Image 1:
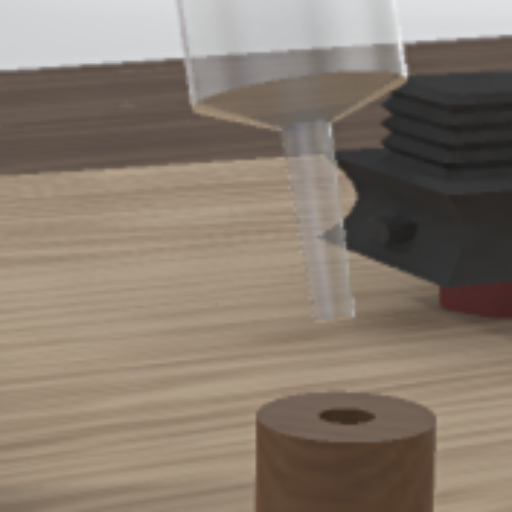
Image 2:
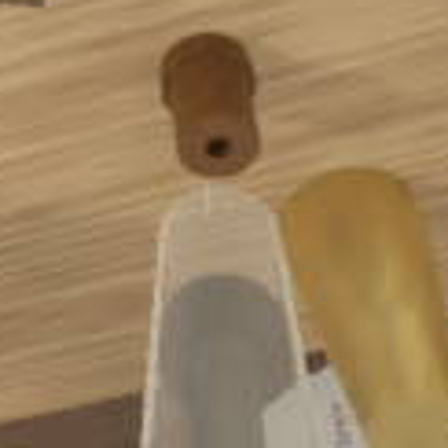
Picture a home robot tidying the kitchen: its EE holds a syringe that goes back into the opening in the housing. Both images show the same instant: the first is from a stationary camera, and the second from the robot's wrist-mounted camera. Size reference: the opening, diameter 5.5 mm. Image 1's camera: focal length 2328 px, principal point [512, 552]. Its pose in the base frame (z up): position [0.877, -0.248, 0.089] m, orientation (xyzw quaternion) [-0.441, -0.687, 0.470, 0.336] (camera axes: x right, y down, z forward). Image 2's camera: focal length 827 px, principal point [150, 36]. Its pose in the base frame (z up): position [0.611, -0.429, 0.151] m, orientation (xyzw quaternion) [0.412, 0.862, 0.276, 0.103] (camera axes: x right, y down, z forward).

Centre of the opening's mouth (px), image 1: [346, 416]
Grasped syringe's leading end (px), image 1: [334, 319]
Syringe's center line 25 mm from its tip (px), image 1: [293, 52]
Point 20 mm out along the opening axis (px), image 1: [351, 208]
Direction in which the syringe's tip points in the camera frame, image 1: [0.15, 0.99, 0.05]
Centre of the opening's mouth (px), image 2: [219, 147]
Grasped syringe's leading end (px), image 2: [216, 186]
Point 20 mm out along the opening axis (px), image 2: [232, 221]
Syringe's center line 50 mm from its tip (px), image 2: [224, 347]
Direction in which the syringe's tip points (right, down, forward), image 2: [0.05, -0.26, 0.96]
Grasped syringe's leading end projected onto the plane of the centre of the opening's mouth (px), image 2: [210, 152]
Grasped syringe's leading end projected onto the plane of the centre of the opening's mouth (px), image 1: [332, 420]
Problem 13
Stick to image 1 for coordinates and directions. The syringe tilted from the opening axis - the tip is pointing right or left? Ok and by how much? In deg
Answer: Right, 10°
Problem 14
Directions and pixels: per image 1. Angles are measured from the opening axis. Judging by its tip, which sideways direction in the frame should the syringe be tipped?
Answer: Left
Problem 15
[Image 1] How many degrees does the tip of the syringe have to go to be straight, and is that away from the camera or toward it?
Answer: 17°, away from the camera
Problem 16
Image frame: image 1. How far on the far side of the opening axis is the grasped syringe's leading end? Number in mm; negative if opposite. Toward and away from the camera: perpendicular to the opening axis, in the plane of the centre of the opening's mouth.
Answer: -1.5
